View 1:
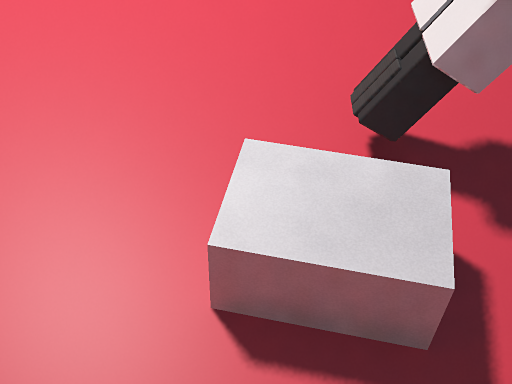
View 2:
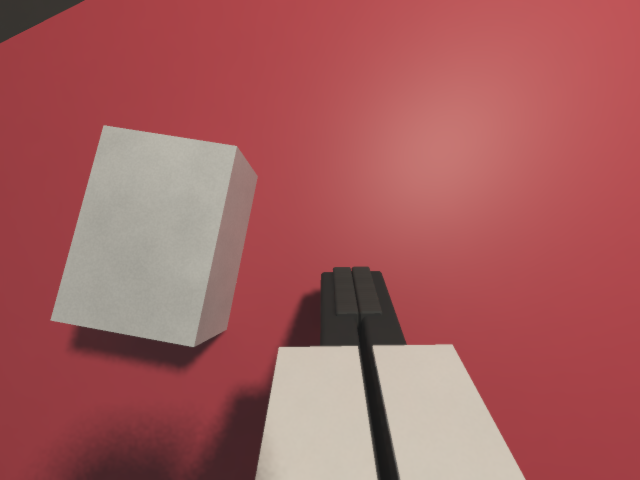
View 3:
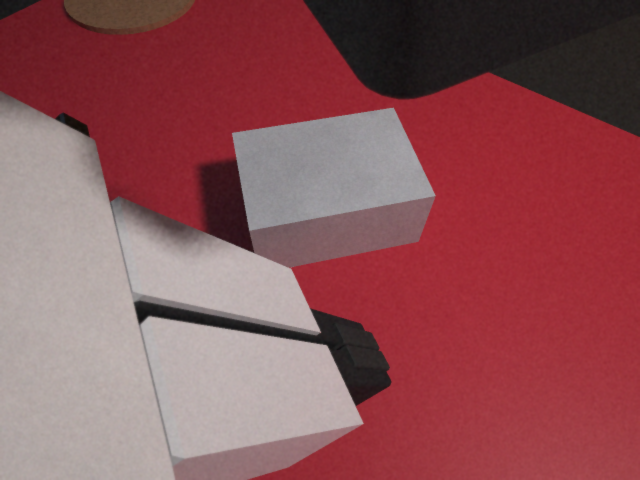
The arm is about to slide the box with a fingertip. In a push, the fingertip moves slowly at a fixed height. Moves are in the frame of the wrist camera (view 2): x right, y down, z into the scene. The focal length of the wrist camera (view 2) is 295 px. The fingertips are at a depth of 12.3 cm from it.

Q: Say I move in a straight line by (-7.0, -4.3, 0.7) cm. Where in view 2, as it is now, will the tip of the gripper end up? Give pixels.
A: (189, 191)

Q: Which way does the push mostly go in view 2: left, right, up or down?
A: left

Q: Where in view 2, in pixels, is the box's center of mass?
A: (170, 236)

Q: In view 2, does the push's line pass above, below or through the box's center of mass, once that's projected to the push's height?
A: Above it

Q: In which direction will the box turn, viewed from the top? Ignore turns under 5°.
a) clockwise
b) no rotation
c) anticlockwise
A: c
